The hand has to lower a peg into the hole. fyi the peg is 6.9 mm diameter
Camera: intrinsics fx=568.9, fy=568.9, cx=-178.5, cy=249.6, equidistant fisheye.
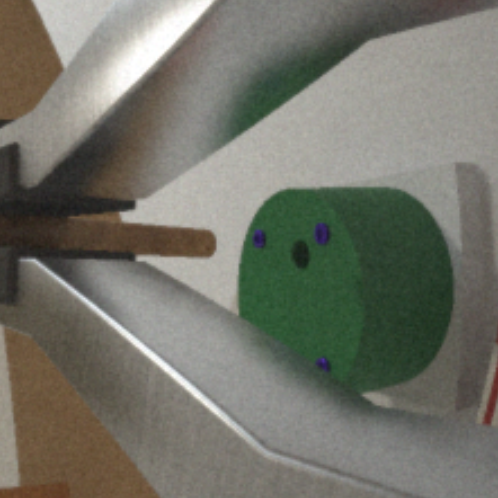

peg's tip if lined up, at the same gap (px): (187, 263)
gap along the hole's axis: 40.5 mm
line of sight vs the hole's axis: 50 degrees

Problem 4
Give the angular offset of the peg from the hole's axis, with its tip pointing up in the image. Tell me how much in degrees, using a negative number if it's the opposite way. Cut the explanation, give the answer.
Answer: -4

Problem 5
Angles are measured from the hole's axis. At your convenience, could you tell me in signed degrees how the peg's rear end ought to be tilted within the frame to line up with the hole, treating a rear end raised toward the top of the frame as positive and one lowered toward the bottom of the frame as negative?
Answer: -4°

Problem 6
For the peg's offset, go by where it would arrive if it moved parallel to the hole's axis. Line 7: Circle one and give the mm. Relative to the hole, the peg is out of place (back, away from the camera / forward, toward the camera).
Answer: Forward, toward the camera, 12.0 mm

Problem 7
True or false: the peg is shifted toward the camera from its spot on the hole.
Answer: True
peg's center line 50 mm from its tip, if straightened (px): (14, 255)

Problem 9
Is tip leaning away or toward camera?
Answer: away

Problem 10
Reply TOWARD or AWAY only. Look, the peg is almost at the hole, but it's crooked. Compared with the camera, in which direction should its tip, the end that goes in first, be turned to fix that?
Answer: TOWARD
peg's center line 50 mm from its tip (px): (45, 233)

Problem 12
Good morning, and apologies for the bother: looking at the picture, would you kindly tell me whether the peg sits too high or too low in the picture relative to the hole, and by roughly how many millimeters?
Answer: Too high, by 4.6 mm
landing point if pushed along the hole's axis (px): (324, 236)
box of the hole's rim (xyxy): [291, 241, 308, 269]
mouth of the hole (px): (299, 255)
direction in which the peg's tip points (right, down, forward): [0.98, 0.03, 0.20]
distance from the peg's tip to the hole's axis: 12.9 mm
